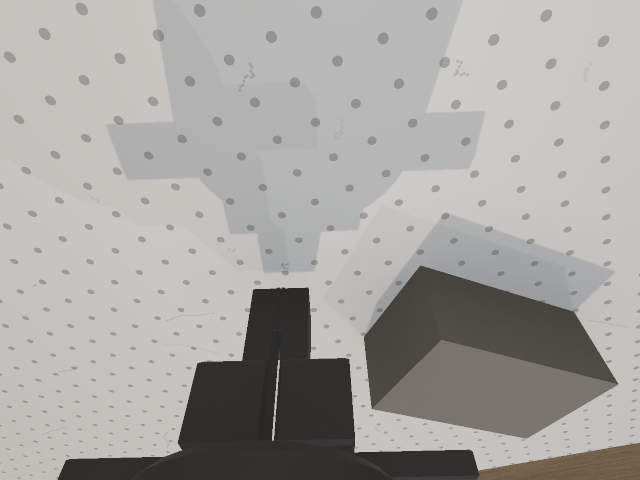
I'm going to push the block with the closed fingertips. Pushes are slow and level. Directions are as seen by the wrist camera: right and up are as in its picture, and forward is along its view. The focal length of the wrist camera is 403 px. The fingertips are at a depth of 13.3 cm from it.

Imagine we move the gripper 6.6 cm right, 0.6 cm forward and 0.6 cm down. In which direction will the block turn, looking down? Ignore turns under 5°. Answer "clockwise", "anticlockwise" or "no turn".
clockwise
